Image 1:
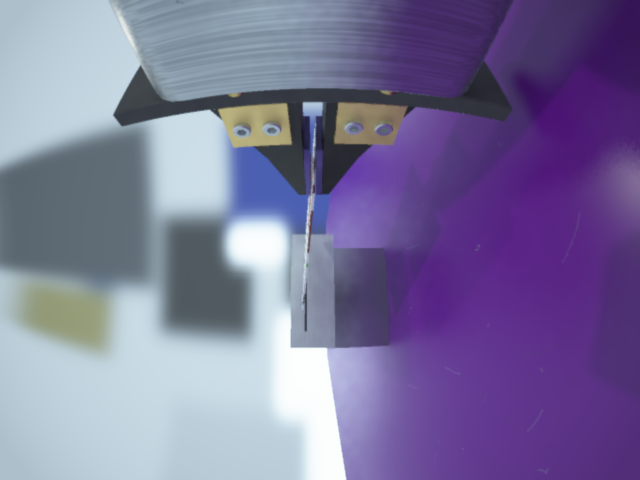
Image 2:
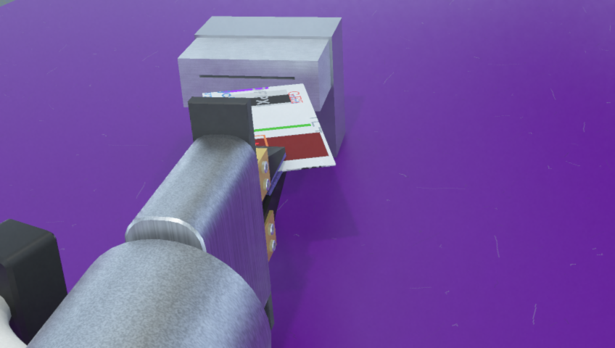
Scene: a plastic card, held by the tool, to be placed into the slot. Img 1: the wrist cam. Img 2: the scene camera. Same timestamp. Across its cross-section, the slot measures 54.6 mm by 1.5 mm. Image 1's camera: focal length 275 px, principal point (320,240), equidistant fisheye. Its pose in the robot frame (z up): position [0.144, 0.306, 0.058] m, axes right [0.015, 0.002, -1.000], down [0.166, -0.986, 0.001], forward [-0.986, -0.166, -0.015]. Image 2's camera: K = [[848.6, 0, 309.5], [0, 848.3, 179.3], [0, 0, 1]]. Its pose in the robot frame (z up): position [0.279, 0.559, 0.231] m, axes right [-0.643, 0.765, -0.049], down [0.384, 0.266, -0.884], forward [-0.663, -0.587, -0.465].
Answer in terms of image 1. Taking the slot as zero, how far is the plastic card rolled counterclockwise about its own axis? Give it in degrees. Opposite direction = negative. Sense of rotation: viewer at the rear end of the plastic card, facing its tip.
-2
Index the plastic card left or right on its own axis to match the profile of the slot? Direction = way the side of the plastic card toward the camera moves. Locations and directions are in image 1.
right
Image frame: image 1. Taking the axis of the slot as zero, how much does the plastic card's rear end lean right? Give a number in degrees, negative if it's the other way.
4
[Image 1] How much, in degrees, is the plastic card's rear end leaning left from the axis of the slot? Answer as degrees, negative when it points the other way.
-4
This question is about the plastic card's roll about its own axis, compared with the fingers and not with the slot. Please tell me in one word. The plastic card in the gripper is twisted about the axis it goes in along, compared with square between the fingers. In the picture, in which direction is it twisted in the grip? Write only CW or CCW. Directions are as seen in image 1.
CW
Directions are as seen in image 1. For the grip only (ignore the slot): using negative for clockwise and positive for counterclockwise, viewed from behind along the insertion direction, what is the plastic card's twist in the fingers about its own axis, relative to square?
-2°
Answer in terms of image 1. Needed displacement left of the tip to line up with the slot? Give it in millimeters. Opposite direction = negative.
-0.4
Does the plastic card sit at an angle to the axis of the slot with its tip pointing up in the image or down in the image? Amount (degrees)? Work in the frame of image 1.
down, 21 degrees
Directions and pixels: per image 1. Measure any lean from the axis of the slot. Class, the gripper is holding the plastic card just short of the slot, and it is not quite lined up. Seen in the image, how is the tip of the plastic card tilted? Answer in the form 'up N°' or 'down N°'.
down 21°
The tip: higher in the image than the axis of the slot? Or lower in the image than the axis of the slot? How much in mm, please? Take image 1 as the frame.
higher, 8.3 mm
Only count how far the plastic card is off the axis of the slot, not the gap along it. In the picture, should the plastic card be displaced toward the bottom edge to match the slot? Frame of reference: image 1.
Yes
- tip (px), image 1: (304,273)
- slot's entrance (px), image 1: (305,290)
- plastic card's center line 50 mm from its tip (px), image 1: (309,214)
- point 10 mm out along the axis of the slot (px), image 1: (305,288)
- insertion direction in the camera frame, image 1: [-0.01, 0.34, 0.94]
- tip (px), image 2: (253,89)
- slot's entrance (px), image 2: (246,77)
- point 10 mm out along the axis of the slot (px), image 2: (241,83)
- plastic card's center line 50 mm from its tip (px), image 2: (265,133)
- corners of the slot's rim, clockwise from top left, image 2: (200,74), (293,77), (293,79), (200,77)
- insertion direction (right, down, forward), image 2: [0.19, -0.47, 0.86]
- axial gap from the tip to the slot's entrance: 17.8 mm
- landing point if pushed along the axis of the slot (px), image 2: (261,76)
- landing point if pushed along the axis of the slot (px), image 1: (305,278)
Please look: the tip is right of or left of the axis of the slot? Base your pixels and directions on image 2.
right
